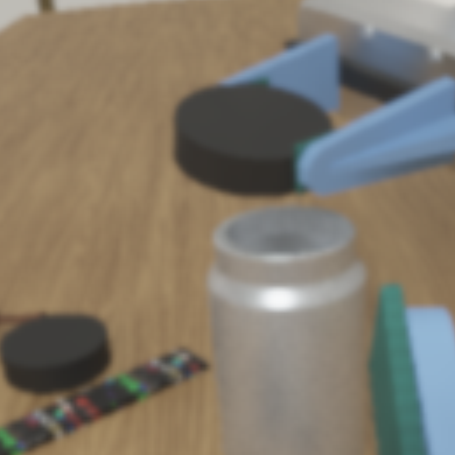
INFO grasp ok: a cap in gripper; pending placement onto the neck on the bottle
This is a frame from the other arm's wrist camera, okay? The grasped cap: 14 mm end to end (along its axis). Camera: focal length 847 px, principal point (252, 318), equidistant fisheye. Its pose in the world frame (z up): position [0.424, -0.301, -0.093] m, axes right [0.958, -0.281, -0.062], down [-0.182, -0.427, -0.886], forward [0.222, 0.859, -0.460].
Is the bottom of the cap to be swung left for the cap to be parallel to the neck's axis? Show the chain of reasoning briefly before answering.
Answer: Bottom at (250, 155)
10 mm back along its center line: (253, 129)
If it were straight, that would be at (248, 126)
The difference has a component of 4.7 px right
At about 3.13 px/mm, that's 4.7 / 3.13 = 1.5 mm
Its top leans asin(1.5 / 10) = 9° that way, so its bottom points left
Answer: no
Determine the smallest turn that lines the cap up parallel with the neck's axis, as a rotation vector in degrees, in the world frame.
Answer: [-16, -4, 0]
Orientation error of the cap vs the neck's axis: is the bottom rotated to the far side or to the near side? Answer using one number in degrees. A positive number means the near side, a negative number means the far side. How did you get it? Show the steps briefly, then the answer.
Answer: If it were straight, the cap would be seen about 74° from end-on
It's seen about 59° from end-on
Its top leans 74 - 59 = 15° to the near side, so its bottom points to the far side
Answer: -15
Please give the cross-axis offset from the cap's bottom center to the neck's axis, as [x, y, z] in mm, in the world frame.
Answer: [6.3, -12.5, 0.0]
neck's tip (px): (284, 229)
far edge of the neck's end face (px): (281, 205)
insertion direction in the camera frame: [0.06, 0.89, 0.46]
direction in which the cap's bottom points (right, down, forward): [-0.09, 0.74, 0.66]
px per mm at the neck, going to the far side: 1.1
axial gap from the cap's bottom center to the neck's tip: 22.2 mm
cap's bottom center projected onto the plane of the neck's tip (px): (254, 219)
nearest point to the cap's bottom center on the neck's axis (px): (280, 163)
